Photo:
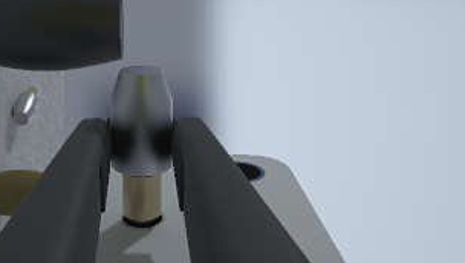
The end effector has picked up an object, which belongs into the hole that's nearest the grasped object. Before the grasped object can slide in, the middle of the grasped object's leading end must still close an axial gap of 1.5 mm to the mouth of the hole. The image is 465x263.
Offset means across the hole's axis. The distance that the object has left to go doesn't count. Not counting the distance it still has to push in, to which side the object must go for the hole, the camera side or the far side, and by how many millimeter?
To the far side, 1.9 mm.

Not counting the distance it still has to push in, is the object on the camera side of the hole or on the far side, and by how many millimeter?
On the camera side, 1.9 mm.
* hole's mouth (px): [142, 217]
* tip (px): [142, 216]
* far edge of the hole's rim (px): [142, 208]
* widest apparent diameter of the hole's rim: 40 px
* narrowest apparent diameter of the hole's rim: 20 px
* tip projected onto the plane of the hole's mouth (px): [142, 221]
